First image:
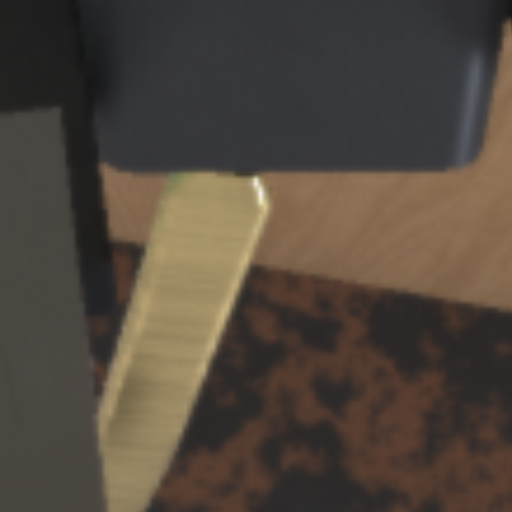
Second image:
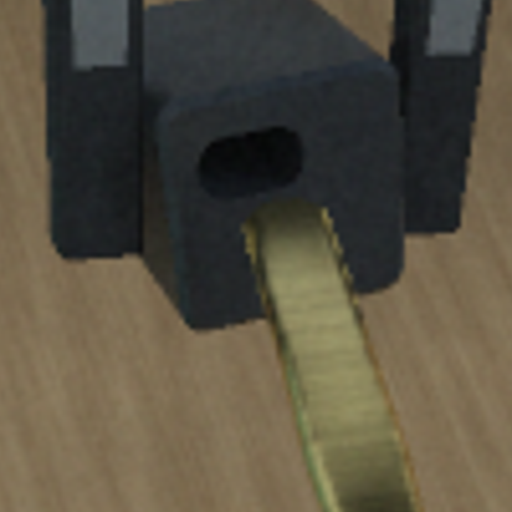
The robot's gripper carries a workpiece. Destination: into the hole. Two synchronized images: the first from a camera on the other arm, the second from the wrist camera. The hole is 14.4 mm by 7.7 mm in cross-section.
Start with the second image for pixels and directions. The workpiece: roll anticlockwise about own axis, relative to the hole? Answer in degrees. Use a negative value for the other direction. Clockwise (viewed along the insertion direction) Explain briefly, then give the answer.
Across its leading end, its midline runs from [256, 212] to [306, 205]
Matched to the hole, that would run from [256, 212] to [306, 205]
So it's rolled about 0°
So: 0
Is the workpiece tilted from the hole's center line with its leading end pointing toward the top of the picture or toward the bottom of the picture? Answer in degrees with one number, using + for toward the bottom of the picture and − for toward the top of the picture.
-3
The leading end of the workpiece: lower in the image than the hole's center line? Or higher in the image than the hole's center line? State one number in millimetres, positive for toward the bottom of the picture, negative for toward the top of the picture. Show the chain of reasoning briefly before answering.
Leading end at [281, 209], hole at [251, 163]
Gap along the axis ≈ 11.2 mm
Pushed straight in, it lands at [252, 177]
Its miss has a component of 13.3 px toward the bottom of the picture
Scale that way ≈ 8.12 px/mm
Offset = 13.3 / 8.12 = 1.6 mm
So: 1.6
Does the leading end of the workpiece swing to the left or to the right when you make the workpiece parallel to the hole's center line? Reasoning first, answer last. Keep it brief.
Leading end at [281, 209]
50 mm back along its center line: [346, 423]
If it were straight, that would be at [442, 387]
The difference has a component of 91.9 px to the left
At about 9.24 px/mm, that's 91.9 / 9.24 = 9.9 mm
Its rear end leans asin(9.9 / 50) = 11° that way, so its leading end points to the right
So: left
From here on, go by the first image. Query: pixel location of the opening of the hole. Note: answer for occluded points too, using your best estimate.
[228, 99]
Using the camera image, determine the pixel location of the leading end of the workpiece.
[228, 165]
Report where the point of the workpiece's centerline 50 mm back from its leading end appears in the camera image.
[143, 414]
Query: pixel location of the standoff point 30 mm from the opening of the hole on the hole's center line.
[229, 294]
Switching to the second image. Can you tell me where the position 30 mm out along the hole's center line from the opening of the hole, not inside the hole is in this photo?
[334, 254]
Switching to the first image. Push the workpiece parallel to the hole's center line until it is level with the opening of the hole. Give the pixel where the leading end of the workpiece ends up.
[228, 84]
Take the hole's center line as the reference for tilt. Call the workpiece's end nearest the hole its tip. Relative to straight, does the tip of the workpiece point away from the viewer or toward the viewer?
toward
